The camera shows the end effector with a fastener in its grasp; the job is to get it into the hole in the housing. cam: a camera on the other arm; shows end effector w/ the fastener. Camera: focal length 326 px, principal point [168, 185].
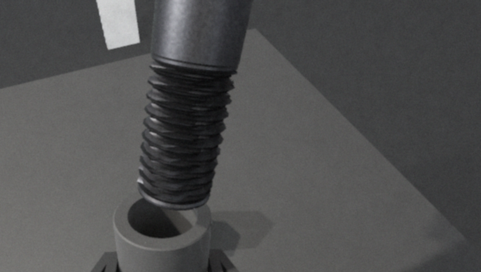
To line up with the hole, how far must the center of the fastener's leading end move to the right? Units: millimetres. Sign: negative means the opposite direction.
-3.2
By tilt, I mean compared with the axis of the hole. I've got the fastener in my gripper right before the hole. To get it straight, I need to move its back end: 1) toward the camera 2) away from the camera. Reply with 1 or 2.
1
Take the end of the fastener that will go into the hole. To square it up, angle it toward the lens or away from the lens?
Away from the lens
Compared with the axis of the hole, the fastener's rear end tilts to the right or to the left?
right
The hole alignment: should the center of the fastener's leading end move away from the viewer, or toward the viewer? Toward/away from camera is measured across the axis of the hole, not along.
away
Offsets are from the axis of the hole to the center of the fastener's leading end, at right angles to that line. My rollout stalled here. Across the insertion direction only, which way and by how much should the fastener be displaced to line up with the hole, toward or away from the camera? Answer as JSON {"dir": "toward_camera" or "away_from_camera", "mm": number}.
{"dir": "away_from_camera", "mm": 3.3}
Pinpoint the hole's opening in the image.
[162, 214]
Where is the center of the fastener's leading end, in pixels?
[173, 191]
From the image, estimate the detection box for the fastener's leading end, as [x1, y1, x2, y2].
[139, 175, 207, 210]
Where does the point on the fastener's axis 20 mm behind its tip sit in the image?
[185, 119]
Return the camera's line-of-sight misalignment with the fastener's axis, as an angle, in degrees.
61°
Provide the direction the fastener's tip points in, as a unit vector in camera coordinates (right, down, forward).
[-0.13, 0.87, 0.48]
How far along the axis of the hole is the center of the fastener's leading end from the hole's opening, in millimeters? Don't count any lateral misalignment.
10.4 mm
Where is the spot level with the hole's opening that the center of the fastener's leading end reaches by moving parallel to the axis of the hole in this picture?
[173, 221]
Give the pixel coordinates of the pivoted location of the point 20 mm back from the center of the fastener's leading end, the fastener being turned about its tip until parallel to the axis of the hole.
[173, 121]
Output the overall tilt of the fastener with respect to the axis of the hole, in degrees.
10°
